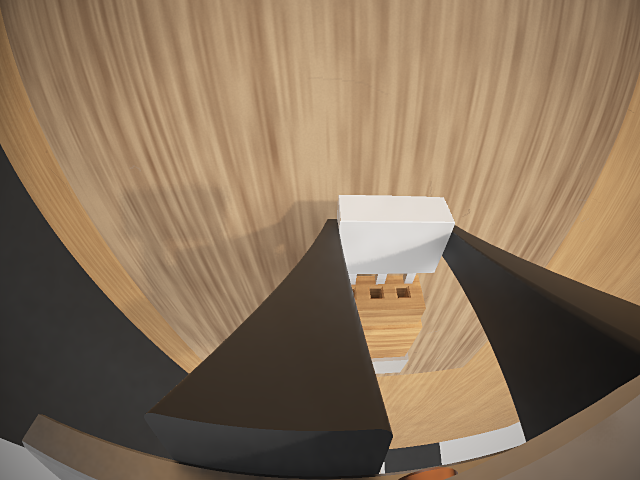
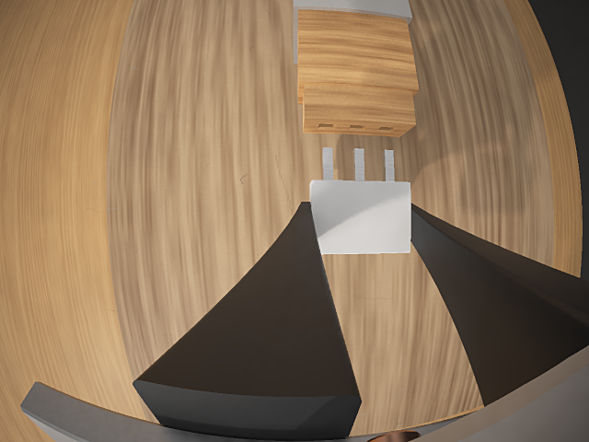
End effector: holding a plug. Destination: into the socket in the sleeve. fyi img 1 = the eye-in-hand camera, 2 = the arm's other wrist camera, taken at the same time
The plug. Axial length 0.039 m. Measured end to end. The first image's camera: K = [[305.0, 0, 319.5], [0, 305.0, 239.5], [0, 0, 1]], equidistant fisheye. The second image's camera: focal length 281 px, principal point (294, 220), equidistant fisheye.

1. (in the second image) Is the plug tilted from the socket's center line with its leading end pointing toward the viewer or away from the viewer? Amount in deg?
0°
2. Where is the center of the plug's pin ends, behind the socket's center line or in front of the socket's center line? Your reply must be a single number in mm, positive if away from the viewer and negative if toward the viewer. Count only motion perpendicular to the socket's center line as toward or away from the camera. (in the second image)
0
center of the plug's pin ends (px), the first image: (379, 280)
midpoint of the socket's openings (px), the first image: (376, 292)
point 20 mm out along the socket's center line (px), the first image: (383, 263)
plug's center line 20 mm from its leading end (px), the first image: (387, 248)
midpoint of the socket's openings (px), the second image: (357, 128)
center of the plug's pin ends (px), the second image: (358, 149)
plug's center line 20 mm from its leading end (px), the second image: (359, 201)
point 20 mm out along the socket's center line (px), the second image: (359, 178)
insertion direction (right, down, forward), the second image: [0.00, -1.00, -0.02]
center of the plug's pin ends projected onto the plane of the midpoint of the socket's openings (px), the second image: (357, 127)
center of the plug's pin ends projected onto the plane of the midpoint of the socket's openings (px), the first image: (376, 292)
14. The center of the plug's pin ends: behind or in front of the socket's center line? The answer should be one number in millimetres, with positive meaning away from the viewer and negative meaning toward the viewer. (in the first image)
0
